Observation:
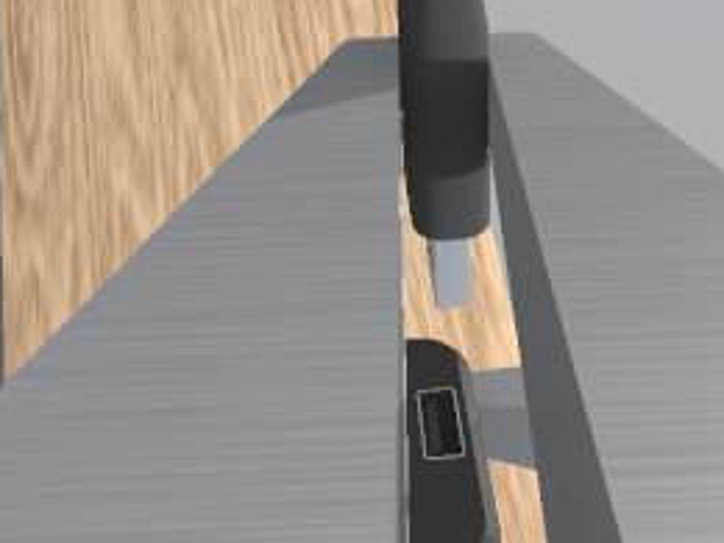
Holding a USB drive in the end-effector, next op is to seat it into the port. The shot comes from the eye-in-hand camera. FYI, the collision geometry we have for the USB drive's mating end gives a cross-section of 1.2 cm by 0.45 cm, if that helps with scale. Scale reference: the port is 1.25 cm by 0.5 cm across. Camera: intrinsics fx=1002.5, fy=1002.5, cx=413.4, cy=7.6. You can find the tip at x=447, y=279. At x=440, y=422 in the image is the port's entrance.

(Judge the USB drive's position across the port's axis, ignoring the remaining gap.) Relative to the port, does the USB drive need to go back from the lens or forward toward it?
Back from the lens, 4 mm.
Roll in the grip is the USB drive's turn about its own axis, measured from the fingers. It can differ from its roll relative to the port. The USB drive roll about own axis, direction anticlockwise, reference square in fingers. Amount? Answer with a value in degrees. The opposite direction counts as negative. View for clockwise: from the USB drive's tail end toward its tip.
4
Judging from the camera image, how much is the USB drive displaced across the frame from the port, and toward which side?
2 mm toward the right
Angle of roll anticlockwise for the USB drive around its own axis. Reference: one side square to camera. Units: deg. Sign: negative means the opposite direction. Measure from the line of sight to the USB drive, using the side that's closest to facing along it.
6
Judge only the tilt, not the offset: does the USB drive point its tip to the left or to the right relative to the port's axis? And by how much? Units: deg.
0°
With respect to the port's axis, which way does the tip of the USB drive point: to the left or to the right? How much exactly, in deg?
0°
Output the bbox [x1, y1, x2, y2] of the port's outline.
[418, 389, 462, 457]
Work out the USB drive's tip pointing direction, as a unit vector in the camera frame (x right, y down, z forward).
[0.04, 0.93, 0.37]
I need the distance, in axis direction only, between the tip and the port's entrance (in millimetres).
28
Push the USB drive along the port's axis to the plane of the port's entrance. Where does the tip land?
x=452, y=441
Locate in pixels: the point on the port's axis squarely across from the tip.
x=434, y=262
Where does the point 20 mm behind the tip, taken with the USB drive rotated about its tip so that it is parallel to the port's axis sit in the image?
x=444, y=144
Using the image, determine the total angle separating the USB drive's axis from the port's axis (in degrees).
0
